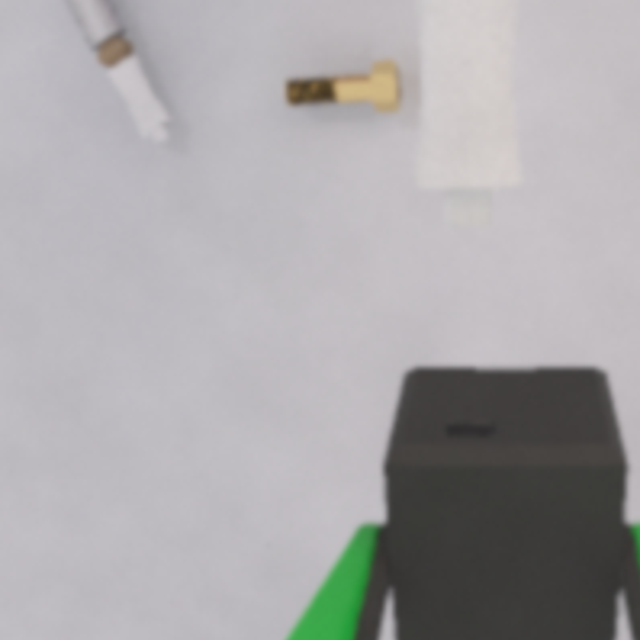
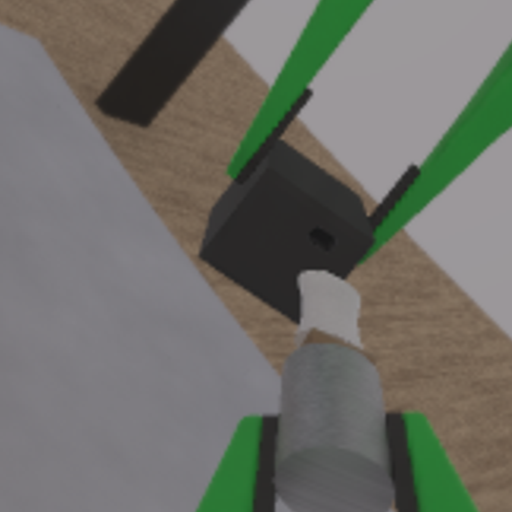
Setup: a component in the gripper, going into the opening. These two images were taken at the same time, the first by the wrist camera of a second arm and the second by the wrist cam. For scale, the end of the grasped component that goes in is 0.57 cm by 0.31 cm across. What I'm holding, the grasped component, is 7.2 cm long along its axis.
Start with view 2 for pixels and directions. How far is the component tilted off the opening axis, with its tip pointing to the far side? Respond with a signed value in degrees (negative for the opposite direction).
-3
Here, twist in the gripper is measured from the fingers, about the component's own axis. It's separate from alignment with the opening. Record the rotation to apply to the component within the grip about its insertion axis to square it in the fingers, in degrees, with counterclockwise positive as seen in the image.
+29°
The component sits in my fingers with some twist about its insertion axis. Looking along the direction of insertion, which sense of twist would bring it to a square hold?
Counterclockwise
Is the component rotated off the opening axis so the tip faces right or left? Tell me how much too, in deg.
3 degrees right
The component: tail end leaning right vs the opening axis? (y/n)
No
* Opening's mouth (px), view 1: (470, 428)
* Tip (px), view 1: (468, 224)
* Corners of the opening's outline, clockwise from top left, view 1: (447, 421), (494, 422), (494, 435), (445, 435)
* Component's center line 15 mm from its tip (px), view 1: (467, 103)
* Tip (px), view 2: (329, 280)
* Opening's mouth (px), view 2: (322, 239)
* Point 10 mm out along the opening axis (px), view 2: (324, 252)
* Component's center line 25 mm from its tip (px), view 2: (330, 334)
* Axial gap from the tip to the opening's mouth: 29 mm
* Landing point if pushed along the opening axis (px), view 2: (322, 238)
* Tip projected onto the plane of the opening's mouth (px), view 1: (470, 429)
